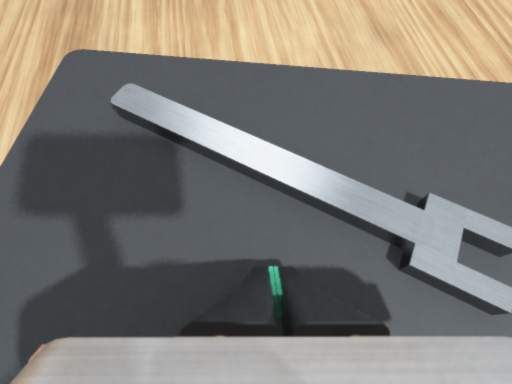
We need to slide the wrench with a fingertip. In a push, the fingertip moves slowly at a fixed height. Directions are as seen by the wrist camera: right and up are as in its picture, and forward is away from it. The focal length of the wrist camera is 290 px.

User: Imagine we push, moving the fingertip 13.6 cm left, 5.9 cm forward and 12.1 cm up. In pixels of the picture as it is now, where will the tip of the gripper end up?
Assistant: (48, 53)

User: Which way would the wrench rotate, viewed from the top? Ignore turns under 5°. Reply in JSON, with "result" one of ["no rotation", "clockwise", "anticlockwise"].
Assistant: {"result": "no rotation"}

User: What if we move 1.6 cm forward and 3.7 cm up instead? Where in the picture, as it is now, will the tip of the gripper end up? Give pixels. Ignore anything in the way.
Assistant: (270, 188)

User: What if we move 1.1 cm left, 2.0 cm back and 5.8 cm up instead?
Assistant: (245, 126)
